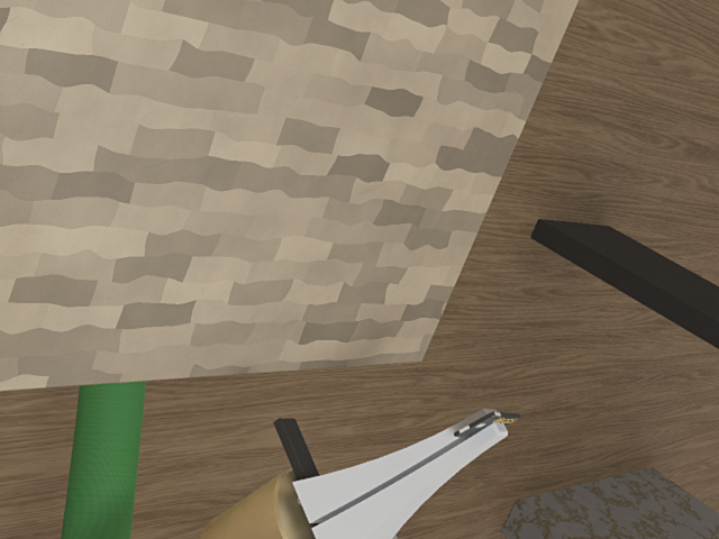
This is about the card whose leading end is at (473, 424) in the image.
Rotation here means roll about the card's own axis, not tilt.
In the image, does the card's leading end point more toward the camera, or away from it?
toward
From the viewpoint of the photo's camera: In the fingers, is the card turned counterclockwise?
no
